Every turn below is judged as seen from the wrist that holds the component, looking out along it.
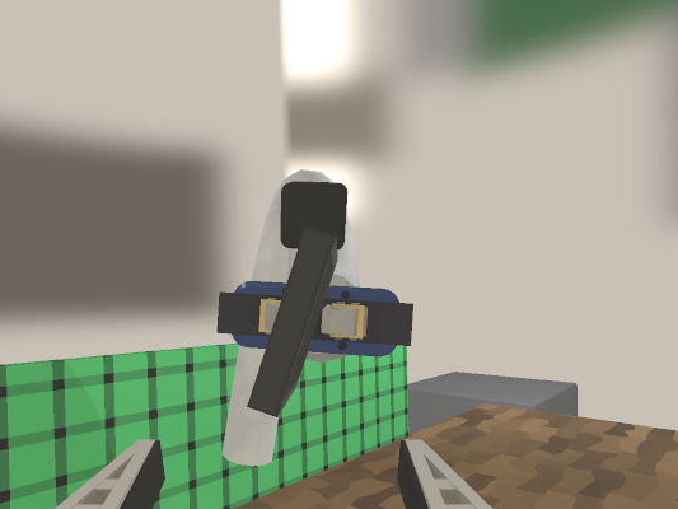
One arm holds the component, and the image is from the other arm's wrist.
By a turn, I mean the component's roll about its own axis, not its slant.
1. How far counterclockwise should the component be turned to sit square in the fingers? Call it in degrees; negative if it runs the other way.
-14

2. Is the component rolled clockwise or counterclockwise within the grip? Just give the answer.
Counterclockwise
